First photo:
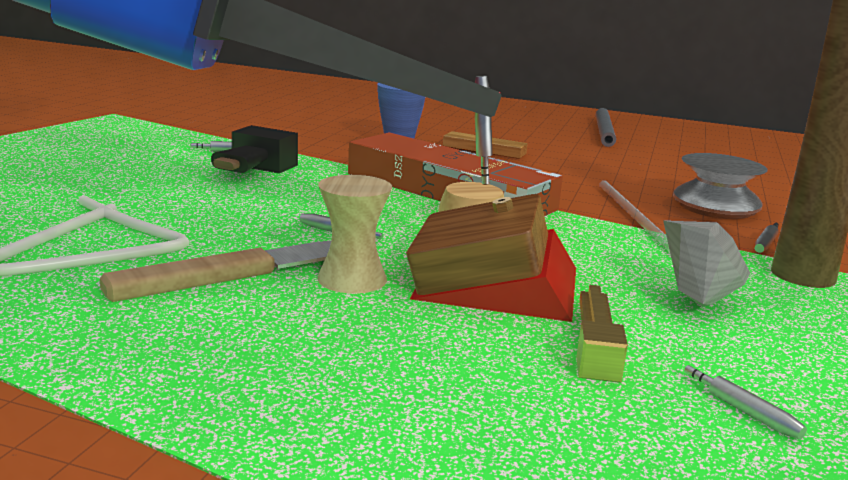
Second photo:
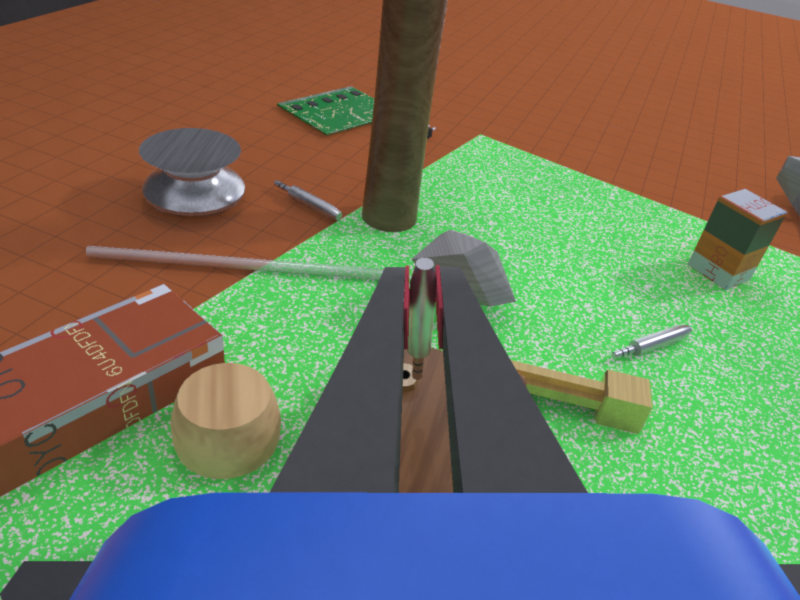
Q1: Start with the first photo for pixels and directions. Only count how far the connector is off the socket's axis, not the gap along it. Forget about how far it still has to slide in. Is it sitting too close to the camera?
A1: Yes

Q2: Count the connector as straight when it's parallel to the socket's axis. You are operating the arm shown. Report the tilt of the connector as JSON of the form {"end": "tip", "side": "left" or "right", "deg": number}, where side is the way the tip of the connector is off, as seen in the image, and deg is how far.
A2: {"end": "tip", "side": "left", "deg": 11}

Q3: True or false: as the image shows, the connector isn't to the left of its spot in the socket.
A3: False

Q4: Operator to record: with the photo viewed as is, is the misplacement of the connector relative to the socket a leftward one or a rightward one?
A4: Leftward
